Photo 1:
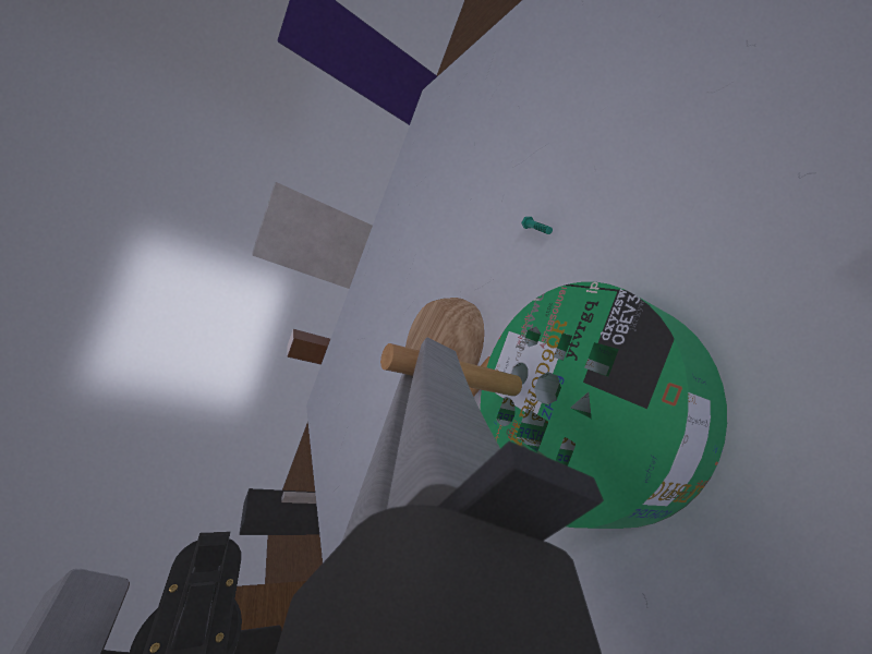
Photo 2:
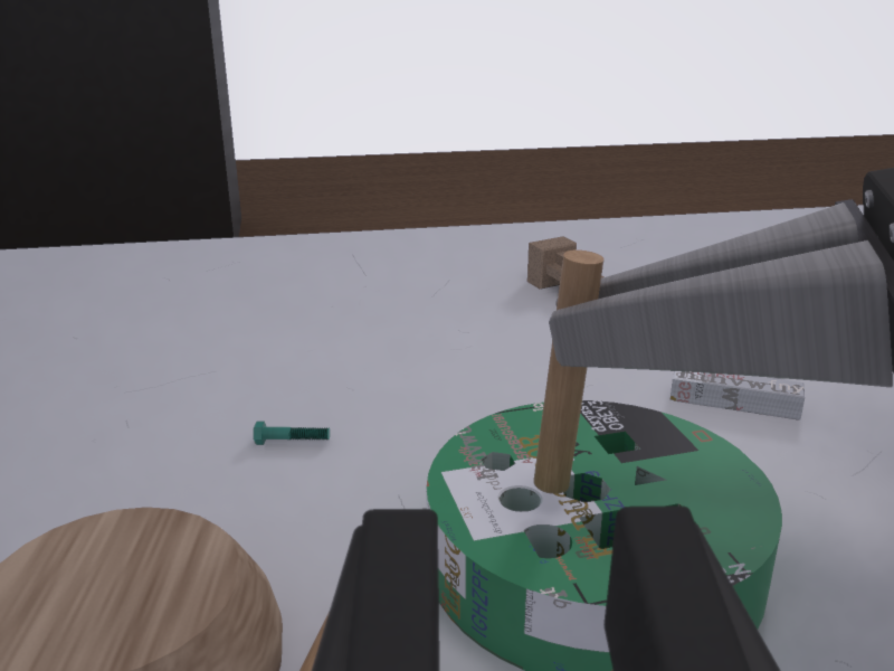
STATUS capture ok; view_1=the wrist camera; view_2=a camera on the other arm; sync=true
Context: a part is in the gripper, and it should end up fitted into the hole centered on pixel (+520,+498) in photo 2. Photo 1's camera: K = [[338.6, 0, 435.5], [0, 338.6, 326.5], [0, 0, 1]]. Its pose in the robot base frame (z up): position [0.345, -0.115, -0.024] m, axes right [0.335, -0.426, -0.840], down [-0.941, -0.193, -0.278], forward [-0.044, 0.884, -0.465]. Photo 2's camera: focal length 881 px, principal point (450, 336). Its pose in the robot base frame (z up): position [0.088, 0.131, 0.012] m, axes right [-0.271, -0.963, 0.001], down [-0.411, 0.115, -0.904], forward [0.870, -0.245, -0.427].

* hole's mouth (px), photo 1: (518, 374)
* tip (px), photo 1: (514, 385)
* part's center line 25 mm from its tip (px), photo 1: (481, 378)
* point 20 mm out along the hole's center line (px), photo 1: (493, 366)
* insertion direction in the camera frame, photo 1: [0.84, 0.28, 0.47]
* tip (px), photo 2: (551, 483)
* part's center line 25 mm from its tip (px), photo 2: (560, 420)
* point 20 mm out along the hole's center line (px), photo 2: (522, 449)
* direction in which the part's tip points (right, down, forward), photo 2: [-0.07, 0.90, 0.42]
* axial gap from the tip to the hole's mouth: 8.5 mm
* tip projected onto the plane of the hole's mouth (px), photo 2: (550, 504)
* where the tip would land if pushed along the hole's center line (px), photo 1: (524, 388)
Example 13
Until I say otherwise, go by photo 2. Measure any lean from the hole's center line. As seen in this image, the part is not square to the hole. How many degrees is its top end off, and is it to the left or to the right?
4 degrees, to the right
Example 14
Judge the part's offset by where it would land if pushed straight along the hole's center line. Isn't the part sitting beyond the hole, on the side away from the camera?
No
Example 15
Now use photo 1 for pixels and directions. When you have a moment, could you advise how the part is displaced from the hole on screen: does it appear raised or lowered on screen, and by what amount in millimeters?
Lowered, 7.2 mm
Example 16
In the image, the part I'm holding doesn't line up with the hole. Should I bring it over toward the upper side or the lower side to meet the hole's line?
upper
